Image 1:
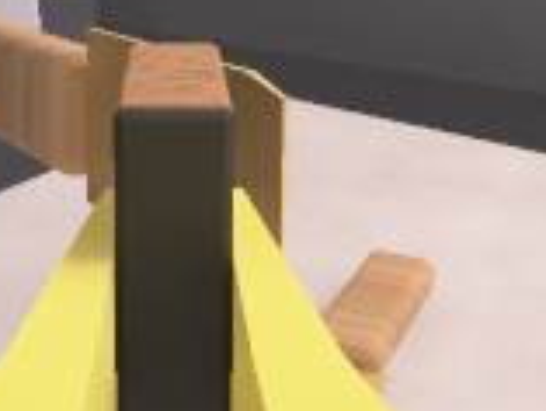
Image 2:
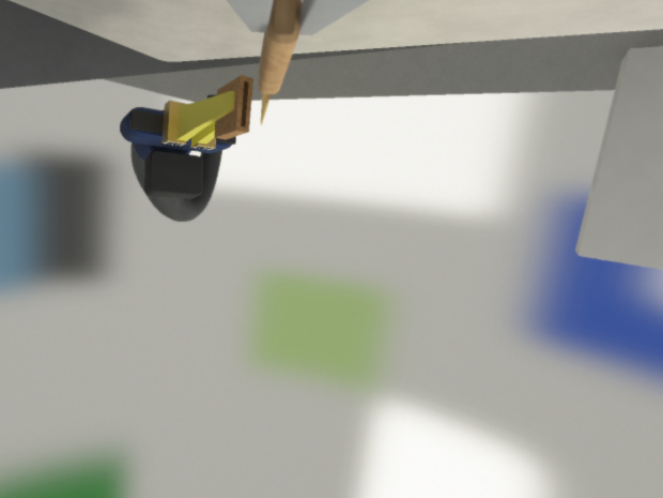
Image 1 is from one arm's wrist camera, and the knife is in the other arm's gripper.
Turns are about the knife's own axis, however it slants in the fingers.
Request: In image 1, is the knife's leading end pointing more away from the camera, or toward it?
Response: Toward
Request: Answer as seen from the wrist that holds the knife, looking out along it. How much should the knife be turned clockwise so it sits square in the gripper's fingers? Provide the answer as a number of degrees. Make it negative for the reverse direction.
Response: 0.0
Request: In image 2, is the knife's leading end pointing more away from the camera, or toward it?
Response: Away
